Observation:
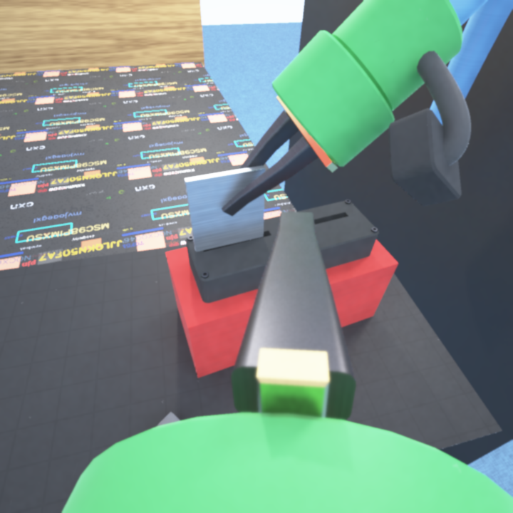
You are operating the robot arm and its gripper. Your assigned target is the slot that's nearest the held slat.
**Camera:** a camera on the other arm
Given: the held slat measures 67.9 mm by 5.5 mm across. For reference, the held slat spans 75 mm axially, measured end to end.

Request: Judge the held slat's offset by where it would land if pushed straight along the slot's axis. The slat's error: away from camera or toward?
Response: Toward the camera.
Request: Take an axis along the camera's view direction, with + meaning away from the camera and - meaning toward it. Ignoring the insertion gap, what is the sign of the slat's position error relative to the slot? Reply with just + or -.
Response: -
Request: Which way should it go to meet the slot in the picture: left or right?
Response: Right
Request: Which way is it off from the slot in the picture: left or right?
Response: Left
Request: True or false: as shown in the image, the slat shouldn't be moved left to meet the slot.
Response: True
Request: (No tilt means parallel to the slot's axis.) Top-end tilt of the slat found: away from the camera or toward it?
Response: The top end is tilted 3° away from the camera.
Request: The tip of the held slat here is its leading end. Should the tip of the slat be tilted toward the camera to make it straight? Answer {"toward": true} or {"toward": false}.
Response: {"toward": false}
